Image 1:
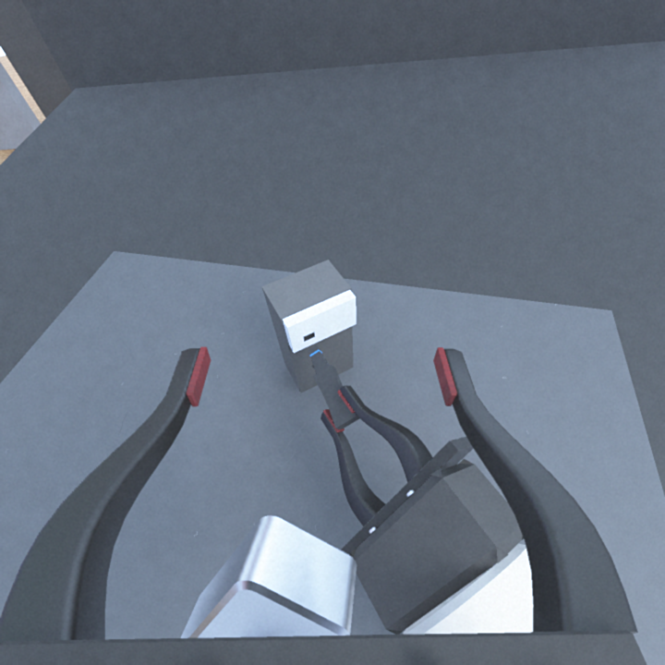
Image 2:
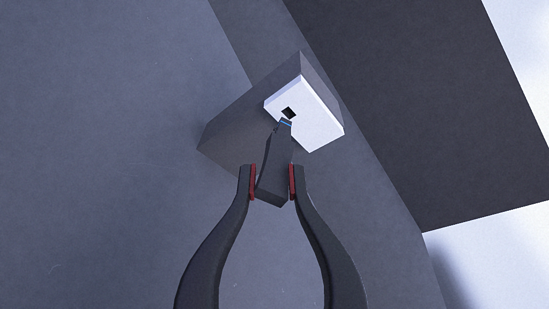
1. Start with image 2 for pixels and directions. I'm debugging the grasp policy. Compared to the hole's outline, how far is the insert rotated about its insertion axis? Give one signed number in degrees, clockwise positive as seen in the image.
-24.0°

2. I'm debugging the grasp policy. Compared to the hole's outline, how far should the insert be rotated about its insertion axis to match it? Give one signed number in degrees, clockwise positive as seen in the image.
24.0°

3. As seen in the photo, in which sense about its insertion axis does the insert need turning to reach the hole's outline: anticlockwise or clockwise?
clockwise

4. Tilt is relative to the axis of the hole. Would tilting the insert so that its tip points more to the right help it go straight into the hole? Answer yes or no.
no

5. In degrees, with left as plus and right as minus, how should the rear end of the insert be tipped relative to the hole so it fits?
-5.9°

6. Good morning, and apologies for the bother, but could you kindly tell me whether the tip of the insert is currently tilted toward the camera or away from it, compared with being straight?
Away

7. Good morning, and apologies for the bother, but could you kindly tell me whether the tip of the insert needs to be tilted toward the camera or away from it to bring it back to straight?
Toward

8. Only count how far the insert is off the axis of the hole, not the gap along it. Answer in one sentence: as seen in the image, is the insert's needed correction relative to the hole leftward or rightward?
Its needed correction is rightward.

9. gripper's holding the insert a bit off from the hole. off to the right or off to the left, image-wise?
to the left

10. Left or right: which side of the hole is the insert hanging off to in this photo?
left

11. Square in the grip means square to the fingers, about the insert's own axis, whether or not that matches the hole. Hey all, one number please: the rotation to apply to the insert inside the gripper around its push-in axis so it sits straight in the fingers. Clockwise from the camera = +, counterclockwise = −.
-25.3°

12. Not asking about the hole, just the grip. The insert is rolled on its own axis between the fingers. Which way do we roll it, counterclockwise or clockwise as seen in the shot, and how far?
Counterclockwise, 25.3°
